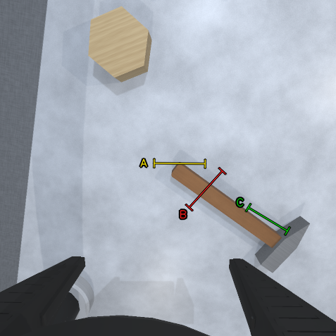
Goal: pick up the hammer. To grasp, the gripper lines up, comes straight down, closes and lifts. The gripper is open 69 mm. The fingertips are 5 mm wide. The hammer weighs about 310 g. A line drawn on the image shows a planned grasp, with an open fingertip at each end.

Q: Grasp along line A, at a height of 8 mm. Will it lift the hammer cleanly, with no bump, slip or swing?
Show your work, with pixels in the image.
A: Open fingertips: (154, 163) and (205, 163)
Way in: clear.
The fingers overlap it by 9 mm from their tips.
They meet a corner or a slope.
That's too steep for friction to hold.
Answer: No.
